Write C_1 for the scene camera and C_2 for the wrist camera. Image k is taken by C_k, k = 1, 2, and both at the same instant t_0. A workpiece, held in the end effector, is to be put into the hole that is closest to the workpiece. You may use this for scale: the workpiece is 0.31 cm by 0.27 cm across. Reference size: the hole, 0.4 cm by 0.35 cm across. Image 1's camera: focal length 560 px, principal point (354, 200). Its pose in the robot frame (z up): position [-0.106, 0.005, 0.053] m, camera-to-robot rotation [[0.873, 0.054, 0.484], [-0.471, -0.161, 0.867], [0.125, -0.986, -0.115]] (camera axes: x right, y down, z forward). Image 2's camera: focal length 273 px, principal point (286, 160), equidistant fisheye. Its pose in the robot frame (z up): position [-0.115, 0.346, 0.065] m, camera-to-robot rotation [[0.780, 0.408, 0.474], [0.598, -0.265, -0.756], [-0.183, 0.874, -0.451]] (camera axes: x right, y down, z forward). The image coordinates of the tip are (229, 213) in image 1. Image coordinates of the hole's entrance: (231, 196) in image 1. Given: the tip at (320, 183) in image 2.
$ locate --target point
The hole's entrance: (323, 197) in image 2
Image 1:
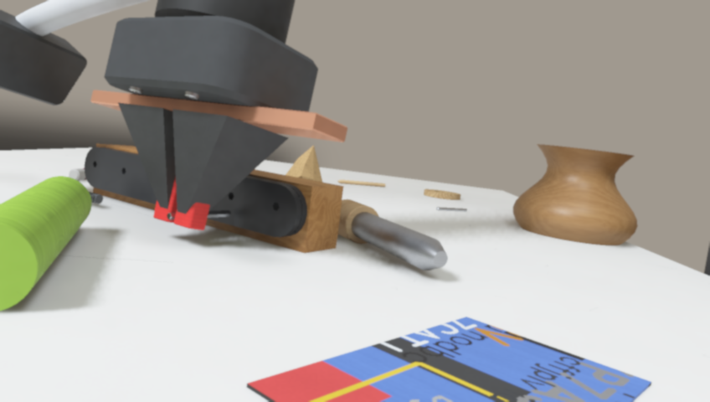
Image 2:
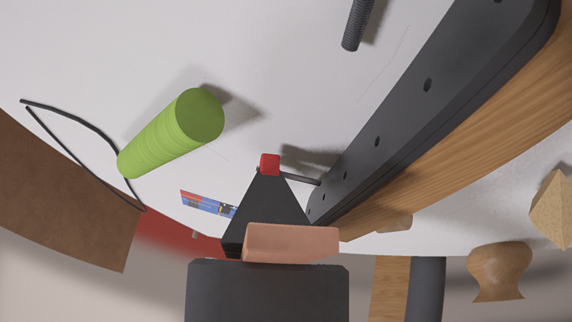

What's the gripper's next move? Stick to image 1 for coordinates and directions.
Shift the workpiece 0.008 m up in the image and 0.001 m away from the camera. Then push it straight in.

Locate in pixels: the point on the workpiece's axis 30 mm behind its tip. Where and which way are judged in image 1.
(174, 215)

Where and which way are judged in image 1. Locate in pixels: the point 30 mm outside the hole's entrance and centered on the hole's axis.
(176, 197)

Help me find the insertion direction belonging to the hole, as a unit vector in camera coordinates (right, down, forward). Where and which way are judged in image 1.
[0.56, -0.03, 0.83]

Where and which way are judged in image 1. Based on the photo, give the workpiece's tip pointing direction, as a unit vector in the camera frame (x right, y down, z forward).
[0.56, -0.02, 0.83]

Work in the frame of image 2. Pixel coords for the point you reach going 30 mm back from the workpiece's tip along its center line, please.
(261, 169)

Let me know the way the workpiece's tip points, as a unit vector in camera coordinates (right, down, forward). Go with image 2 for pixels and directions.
[0.97, 0.24, 0.08]

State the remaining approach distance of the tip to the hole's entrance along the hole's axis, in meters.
0.002 m

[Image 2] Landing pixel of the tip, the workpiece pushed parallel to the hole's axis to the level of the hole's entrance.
(324, 184)

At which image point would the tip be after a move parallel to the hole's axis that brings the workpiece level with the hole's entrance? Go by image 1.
(232, 213)

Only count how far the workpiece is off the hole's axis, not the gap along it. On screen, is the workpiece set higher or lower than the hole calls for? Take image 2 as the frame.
higher
